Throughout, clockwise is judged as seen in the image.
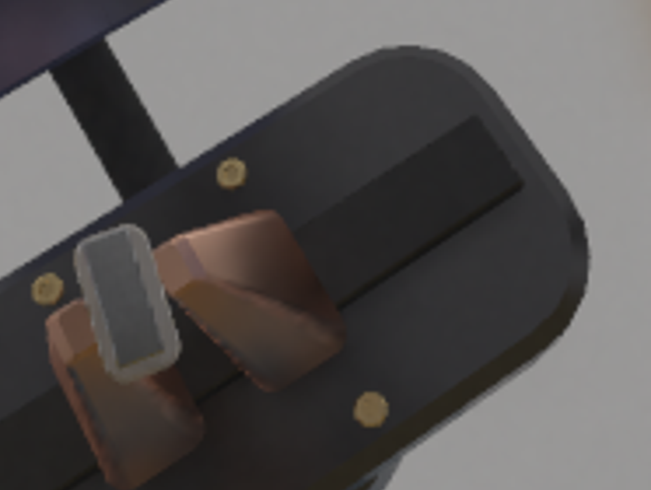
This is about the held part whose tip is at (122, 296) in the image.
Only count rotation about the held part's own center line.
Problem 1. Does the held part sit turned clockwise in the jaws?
Yes
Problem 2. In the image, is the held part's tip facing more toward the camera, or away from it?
Toward
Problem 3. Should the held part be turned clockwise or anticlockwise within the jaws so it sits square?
Anticlockwise
